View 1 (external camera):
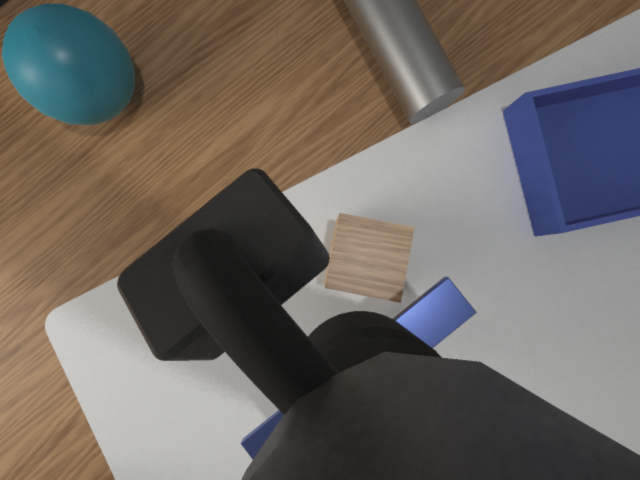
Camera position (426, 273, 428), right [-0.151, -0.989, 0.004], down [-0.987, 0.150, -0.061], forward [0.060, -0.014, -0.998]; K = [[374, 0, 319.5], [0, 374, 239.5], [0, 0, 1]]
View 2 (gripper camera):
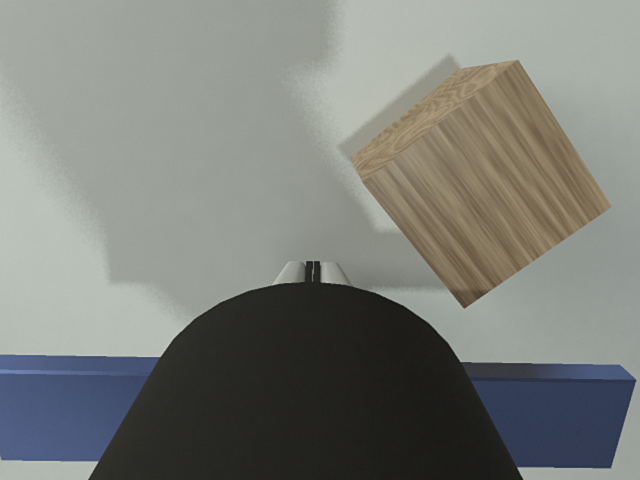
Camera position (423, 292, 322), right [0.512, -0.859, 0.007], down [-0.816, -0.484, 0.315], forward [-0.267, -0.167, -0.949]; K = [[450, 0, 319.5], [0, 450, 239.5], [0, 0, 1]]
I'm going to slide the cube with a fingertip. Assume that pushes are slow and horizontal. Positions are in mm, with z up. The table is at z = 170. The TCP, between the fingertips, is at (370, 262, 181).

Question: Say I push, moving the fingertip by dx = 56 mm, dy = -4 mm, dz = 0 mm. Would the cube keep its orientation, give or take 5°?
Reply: No

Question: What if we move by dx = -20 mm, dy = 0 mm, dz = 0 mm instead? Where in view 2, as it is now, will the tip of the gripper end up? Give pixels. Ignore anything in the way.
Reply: (284, 325)
